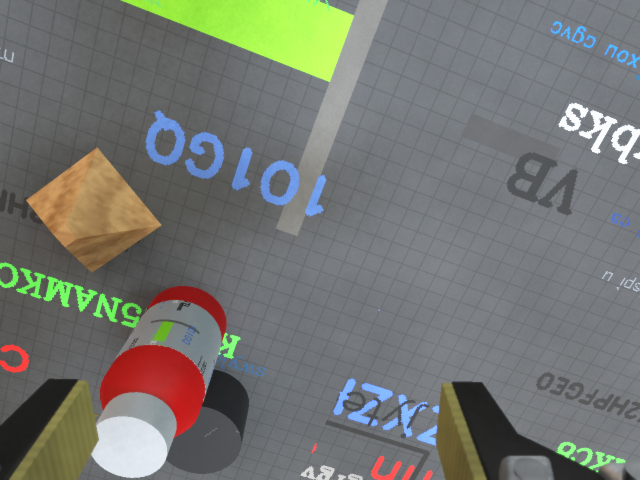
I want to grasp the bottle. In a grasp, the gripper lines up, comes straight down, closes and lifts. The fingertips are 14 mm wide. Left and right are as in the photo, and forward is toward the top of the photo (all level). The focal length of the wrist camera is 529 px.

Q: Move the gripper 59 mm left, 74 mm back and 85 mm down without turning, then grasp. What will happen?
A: It's held firmly, and lifts cleanly.

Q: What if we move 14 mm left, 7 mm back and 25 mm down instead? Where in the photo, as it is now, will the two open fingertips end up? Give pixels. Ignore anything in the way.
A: (82, 363) and (353, 365)

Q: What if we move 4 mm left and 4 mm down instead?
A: (81, 396) and (413, 398)

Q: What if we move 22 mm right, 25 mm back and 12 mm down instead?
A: (232, 464) and (517, 466)

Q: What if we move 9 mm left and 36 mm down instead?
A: (115, 312) and (370, 313)
